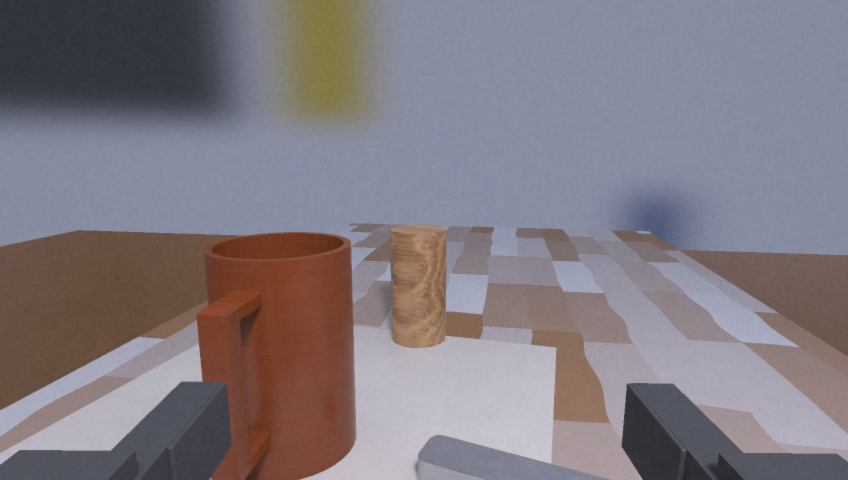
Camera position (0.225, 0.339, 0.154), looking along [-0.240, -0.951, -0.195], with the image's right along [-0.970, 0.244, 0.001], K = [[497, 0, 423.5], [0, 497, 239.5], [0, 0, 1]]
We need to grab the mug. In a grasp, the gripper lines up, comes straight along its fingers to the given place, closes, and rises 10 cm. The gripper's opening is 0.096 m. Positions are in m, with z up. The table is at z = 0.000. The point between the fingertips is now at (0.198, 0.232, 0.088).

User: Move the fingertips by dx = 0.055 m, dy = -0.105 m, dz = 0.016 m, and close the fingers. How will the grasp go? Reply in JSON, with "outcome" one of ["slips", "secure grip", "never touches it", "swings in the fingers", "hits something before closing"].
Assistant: {"outcome": "never touches it"}

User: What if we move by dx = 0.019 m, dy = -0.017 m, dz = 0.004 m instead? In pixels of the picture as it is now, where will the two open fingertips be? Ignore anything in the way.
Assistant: (162, 376) and (524, 377)

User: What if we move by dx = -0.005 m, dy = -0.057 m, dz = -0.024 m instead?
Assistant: (270, 391) and (533, 392)

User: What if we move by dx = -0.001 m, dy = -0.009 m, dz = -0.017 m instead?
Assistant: (243, 453) and (601, 454)
